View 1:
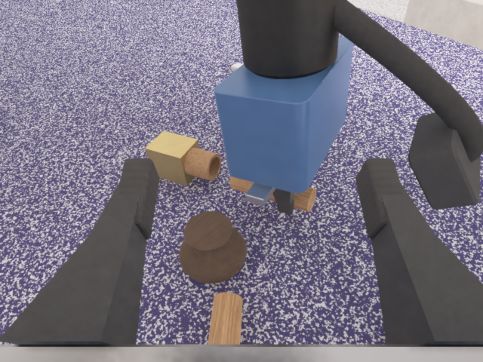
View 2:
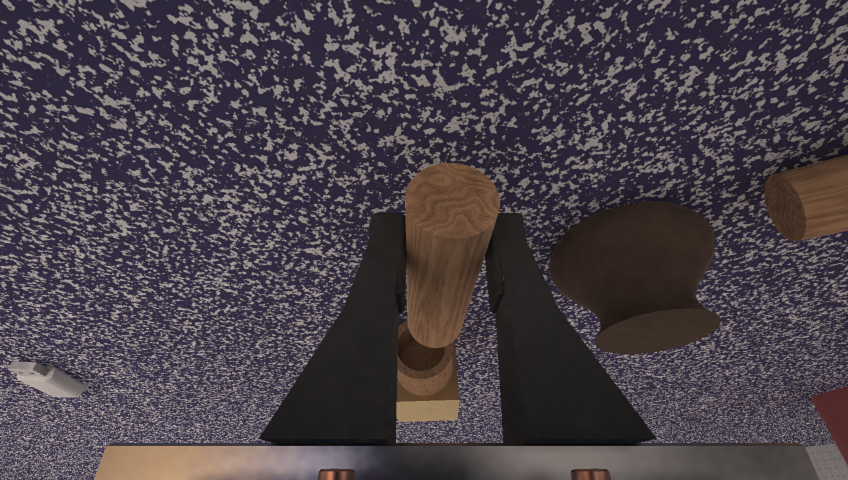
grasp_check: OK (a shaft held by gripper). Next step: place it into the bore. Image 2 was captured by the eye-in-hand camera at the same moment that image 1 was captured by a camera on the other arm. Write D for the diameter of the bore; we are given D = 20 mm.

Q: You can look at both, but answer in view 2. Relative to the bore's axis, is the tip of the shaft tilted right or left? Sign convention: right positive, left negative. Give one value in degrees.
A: -4
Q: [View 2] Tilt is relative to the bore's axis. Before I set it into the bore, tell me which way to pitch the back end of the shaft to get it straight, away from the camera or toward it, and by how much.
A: Away from the camera by 4°
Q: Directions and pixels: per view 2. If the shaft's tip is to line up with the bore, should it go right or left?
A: Left
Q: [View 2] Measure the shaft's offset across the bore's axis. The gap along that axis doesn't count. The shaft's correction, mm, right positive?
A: -6.2 mm
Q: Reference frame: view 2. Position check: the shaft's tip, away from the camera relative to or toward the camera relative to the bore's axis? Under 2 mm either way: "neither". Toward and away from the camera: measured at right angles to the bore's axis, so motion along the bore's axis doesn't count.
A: neither
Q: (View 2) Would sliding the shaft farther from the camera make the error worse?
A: No
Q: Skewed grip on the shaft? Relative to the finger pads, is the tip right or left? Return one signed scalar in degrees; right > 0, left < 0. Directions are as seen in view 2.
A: -2
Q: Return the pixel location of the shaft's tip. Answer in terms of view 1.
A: (235, 178)
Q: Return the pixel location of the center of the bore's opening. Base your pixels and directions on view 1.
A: (214, 167)
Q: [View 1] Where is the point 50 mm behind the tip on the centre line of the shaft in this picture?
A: (287, 193)
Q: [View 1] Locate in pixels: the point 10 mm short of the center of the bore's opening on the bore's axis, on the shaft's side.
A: (223, 169)
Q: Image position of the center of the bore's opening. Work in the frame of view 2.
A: (421, 346)
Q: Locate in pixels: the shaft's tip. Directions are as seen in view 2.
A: (434, 320)
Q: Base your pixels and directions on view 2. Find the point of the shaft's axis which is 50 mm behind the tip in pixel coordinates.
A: (445, 250)
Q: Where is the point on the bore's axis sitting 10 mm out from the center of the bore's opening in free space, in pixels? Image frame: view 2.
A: (419, 337)
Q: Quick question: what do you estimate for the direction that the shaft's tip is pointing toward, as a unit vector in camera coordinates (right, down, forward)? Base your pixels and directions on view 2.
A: [-0.03, 0.52, 0.85]
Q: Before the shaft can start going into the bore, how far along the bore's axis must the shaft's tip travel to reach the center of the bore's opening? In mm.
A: 25.3 mm
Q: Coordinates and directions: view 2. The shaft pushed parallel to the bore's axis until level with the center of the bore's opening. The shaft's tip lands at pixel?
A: (436, 346)
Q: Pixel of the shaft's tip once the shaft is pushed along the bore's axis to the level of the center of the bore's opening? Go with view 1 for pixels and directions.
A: (211, 171)
